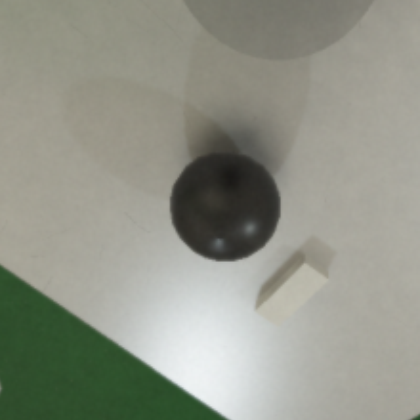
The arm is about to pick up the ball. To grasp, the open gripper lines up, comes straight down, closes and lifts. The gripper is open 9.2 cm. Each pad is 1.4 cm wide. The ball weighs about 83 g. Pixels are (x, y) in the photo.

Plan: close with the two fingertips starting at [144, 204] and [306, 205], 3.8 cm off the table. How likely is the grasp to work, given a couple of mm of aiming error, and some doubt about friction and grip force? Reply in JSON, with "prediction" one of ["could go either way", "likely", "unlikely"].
{"prediction": "likely"}
